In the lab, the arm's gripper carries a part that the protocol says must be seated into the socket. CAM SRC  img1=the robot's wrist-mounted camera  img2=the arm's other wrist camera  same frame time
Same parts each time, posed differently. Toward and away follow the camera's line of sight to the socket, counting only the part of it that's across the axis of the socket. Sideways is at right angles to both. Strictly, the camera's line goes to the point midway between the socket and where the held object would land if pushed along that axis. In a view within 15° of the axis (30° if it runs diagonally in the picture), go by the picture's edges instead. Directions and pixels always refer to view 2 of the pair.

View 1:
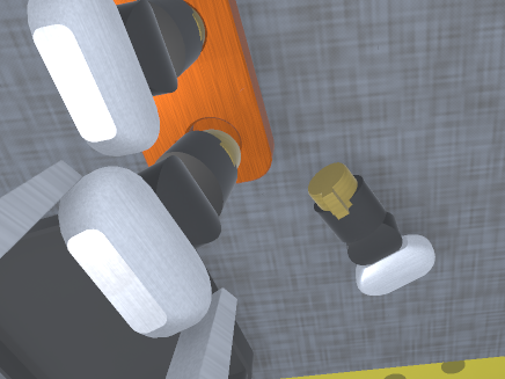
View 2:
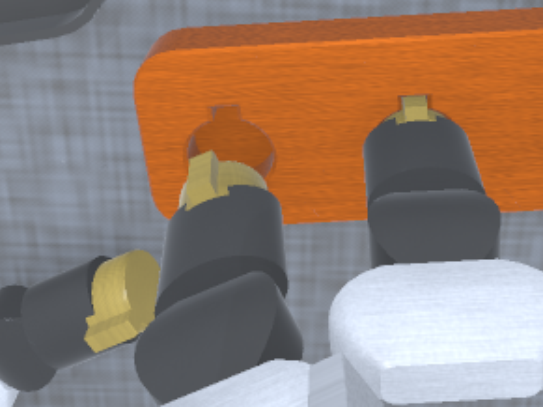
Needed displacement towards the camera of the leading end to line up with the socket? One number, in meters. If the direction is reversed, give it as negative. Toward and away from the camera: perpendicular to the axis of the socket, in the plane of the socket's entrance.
0.0030

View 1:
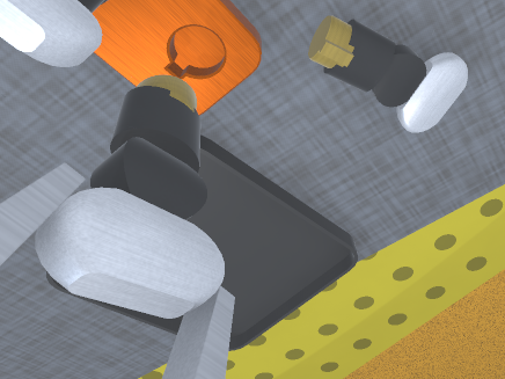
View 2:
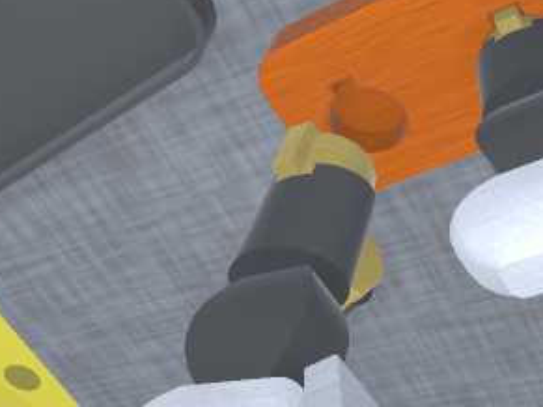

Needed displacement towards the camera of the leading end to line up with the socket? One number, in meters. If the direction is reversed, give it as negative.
-0.0075

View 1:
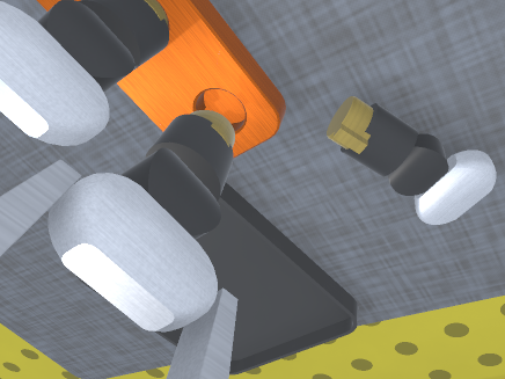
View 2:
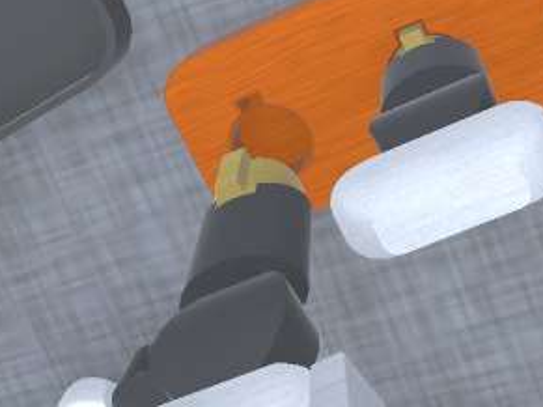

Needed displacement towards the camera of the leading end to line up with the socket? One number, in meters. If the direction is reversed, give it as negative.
0.0022

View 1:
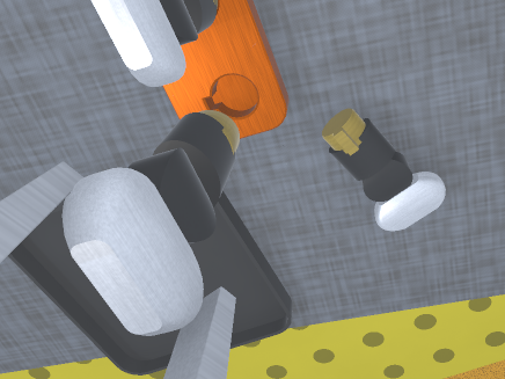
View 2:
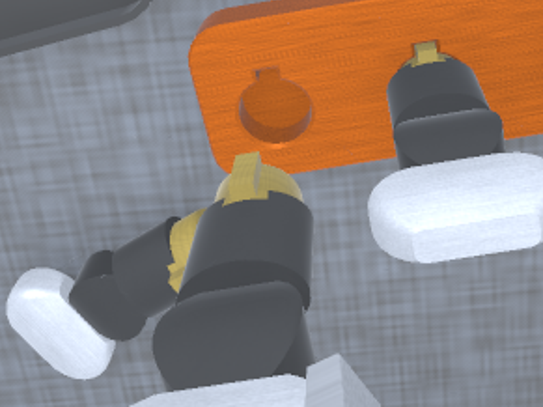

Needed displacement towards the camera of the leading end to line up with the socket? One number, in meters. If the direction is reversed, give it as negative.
0.0002
